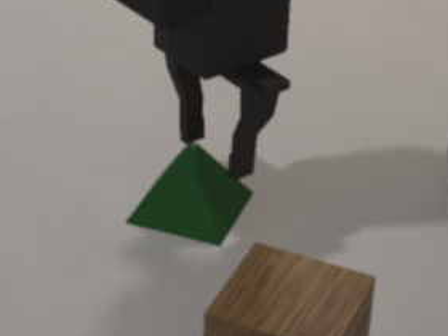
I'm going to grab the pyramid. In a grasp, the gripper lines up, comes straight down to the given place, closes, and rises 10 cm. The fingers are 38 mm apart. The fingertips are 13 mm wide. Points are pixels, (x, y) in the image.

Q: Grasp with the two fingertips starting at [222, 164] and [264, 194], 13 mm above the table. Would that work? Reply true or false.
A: false
